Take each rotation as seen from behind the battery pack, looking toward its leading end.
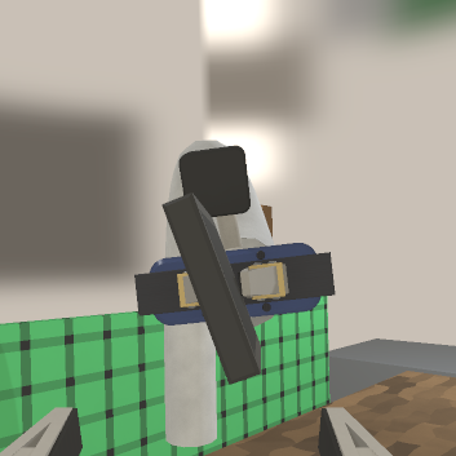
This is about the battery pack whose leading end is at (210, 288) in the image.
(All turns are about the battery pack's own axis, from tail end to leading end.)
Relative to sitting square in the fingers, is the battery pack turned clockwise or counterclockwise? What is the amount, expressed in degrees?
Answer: 14° clockwise
